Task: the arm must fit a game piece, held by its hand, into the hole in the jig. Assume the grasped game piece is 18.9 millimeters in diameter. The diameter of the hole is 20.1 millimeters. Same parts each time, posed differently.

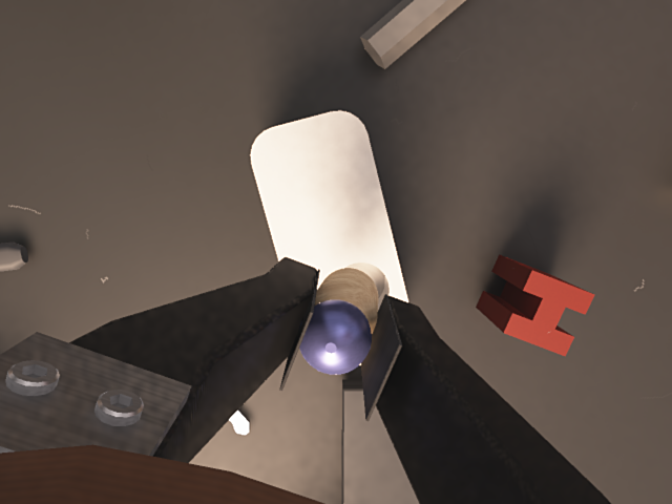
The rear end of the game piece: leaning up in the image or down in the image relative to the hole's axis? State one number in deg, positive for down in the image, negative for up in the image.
-2
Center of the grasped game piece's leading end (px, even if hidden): [348, 297]
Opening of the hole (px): [361, 290]
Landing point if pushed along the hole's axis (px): [346, 284]
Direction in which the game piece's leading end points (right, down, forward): [0.10, -0.13, 0.99]

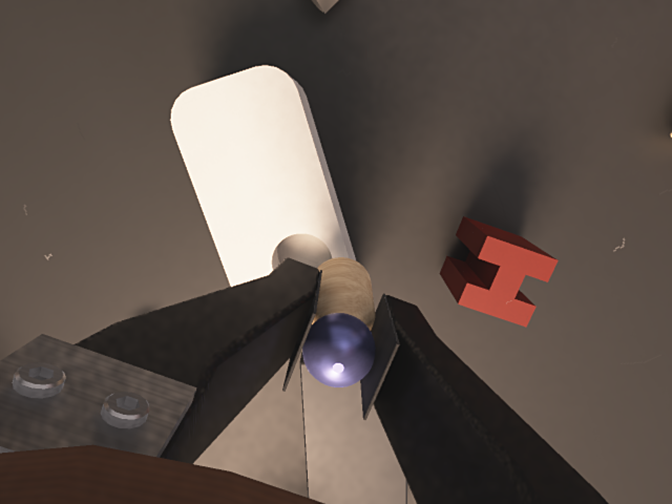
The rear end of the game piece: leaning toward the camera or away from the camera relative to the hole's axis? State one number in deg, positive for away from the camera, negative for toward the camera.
2
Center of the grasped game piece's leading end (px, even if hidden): [341, 285]
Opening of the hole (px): [302, 263]
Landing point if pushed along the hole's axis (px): [341, 277]
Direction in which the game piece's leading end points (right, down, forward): [0.02, -0.29, 0.96]
